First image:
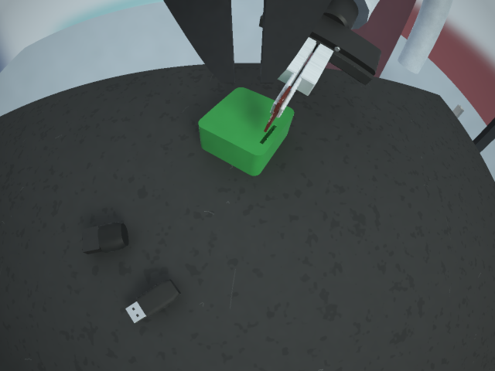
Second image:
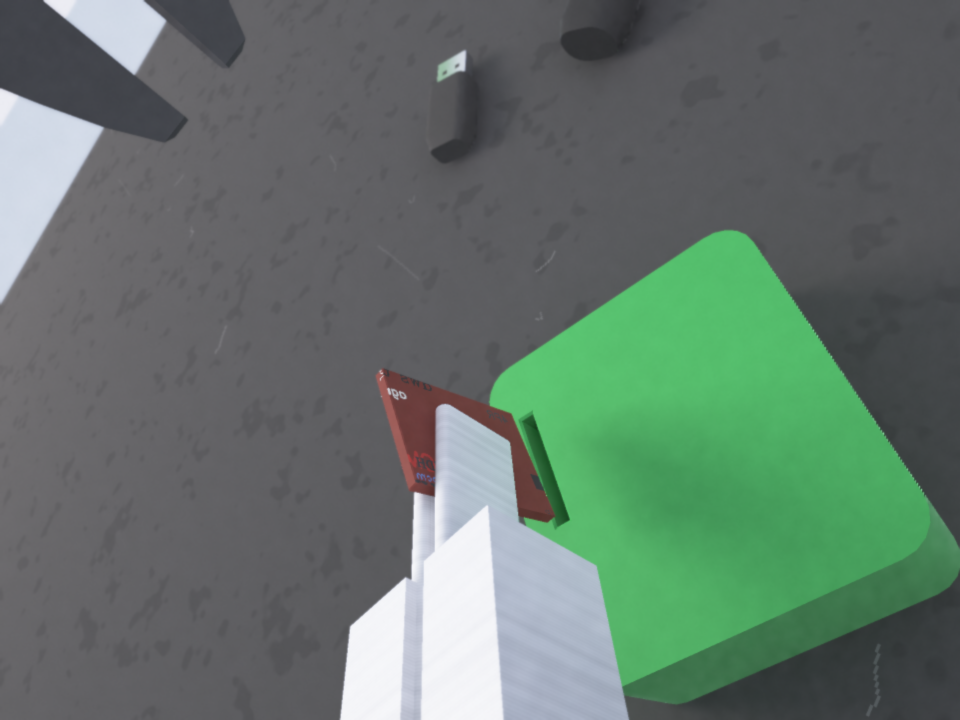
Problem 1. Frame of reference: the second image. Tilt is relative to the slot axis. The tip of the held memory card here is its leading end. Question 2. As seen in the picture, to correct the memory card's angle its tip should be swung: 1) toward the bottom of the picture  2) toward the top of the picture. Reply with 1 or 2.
1
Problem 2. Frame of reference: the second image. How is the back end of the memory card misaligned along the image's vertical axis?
Tilted down
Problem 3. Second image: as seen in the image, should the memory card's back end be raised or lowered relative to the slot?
it should be raised.
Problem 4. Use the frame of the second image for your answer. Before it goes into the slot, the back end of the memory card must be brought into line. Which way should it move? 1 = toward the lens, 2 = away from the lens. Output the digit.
1
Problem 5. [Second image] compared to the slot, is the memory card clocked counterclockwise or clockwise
counterclockwise
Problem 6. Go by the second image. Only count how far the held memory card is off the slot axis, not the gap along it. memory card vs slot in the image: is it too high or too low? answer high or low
low
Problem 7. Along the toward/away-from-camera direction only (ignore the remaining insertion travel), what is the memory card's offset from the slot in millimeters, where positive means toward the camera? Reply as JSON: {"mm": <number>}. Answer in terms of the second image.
{"mm": 3.6}
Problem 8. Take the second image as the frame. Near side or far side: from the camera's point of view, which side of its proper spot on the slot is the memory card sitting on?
Near side
